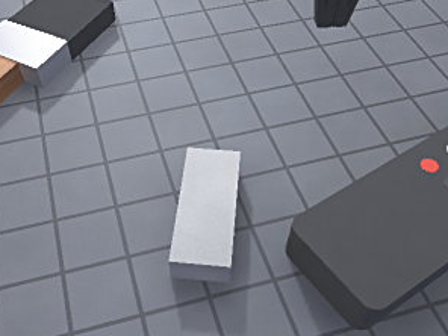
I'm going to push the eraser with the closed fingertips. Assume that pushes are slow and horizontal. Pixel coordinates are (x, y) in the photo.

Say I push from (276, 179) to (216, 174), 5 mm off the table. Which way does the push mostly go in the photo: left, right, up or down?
left

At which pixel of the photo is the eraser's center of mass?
(207, 211)

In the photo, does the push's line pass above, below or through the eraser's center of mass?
Above it

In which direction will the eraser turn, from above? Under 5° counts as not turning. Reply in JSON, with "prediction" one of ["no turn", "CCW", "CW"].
{"prediction": "CCW"}
